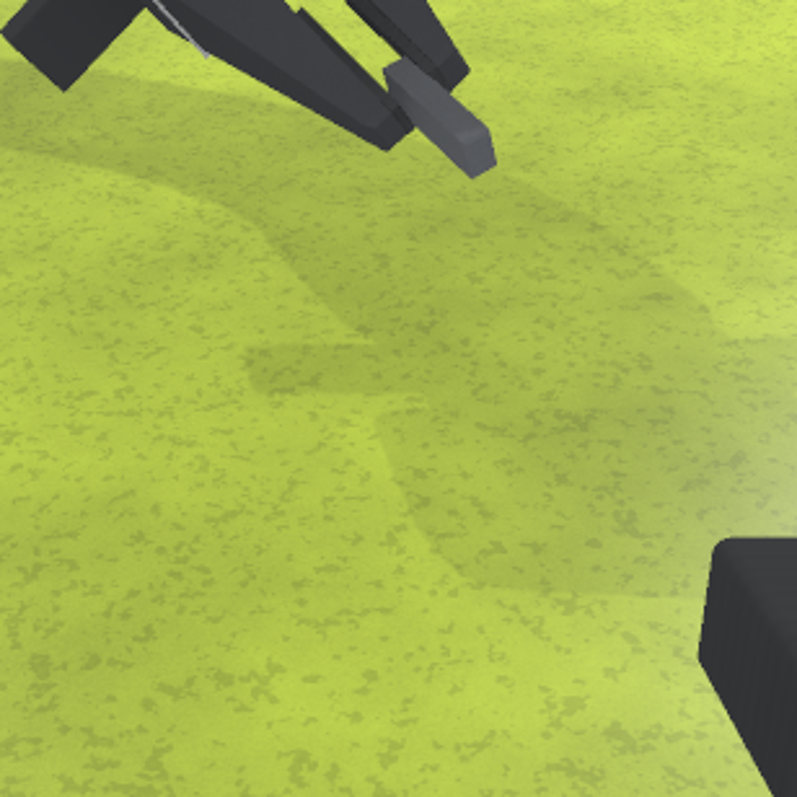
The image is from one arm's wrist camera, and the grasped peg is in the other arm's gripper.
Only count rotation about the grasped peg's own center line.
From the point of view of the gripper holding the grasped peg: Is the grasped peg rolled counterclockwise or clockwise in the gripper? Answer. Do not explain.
Counterclockwise
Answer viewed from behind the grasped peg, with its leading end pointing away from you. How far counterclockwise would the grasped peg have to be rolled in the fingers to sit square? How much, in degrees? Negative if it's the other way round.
-19
